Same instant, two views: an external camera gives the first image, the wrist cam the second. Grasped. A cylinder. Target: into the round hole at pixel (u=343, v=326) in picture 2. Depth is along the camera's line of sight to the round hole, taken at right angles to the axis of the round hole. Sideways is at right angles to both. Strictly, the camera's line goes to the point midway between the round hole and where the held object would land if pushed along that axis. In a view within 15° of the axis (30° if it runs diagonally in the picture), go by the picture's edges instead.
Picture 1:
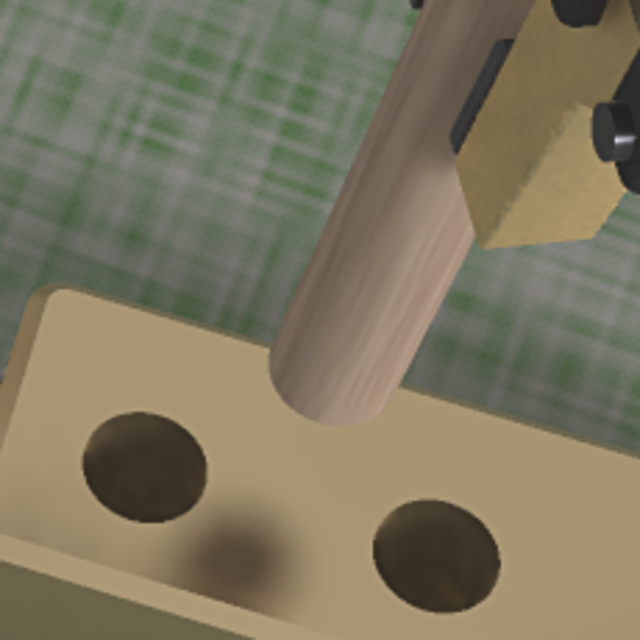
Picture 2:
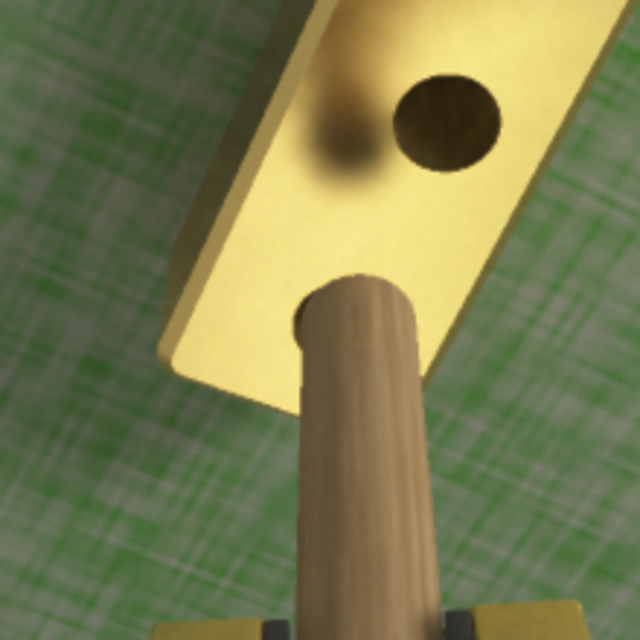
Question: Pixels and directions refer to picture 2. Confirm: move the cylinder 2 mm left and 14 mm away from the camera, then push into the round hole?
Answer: Yes. It's already straight, so go ahead.

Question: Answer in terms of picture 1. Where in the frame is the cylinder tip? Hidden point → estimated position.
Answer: (330, 373)

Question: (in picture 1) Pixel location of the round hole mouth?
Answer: (145, 467)

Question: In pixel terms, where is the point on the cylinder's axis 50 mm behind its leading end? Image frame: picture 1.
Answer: (463, 96)

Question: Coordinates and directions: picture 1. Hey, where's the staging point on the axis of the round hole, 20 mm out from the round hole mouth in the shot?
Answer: (183, 375)

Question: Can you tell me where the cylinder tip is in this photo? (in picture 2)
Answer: (359, 318)

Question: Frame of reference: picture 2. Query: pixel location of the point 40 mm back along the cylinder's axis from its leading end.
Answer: (366, 555)

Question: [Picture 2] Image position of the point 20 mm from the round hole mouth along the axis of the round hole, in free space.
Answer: (346, 419)

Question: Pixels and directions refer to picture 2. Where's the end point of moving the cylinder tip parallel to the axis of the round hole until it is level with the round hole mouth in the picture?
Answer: (354, 226)

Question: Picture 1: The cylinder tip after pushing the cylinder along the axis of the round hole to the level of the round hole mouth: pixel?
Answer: (283, 469)
